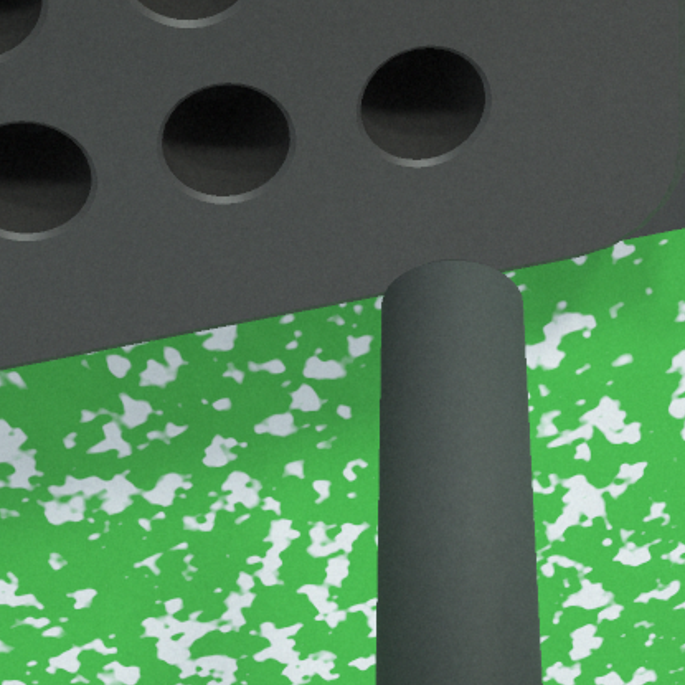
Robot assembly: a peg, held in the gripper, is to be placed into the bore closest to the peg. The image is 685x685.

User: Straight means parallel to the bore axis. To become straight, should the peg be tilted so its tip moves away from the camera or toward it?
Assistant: It should be tilted so its tip moves away from the camera.
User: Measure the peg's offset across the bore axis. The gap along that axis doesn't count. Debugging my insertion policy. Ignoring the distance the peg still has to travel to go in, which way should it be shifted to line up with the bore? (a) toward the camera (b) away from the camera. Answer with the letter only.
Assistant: b
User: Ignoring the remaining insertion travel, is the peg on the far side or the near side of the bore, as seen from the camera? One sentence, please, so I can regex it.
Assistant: It is on the near side.
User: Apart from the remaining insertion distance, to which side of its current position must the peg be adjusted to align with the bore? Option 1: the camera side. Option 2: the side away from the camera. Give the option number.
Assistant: 2
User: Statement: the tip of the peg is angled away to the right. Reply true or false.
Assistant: true
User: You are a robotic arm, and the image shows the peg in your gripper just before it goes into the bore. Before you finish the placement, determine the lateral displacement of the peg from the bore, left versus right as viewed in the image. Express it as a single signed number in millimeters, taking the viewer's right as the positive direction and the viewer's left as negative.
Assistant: -2.6 mm
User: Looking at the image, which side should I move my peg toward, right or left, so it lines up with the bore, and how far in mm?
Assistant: Right, 2.6 mm
